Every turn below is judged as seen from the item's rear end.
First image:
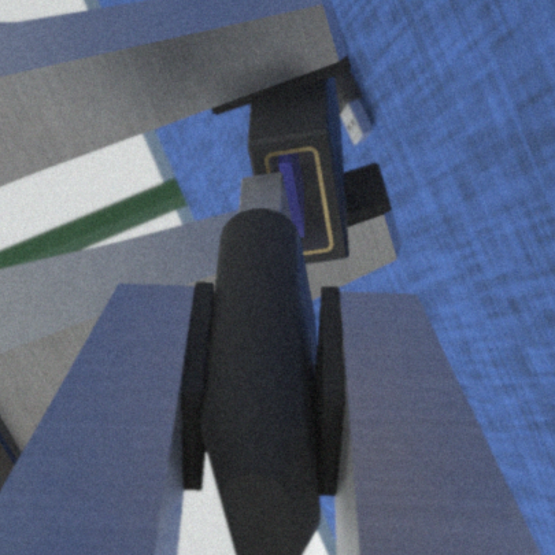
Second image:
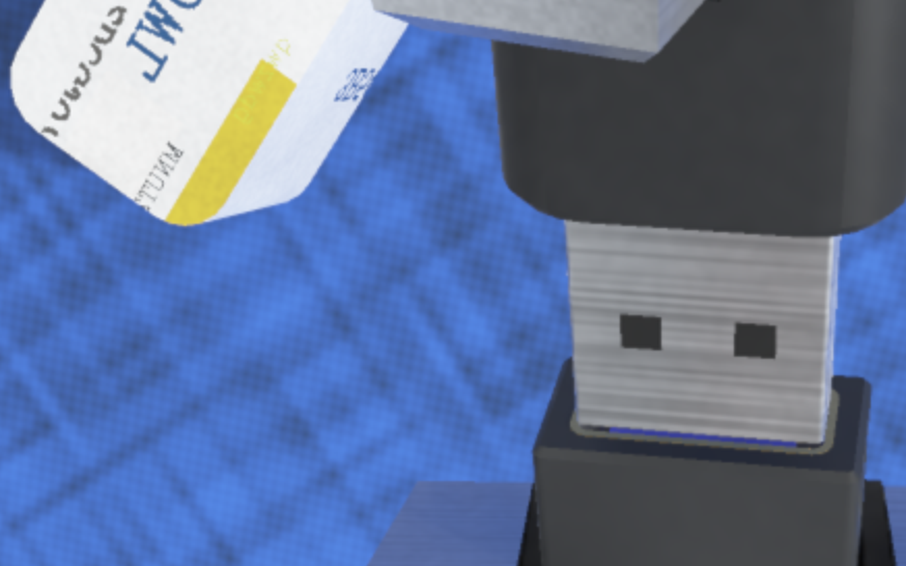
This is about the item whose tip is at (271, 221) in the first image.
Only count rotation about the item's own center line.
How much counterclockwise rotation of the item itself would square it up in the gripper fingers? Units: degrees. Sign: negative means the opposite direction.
-12

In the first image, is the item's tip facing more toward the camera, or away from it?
away
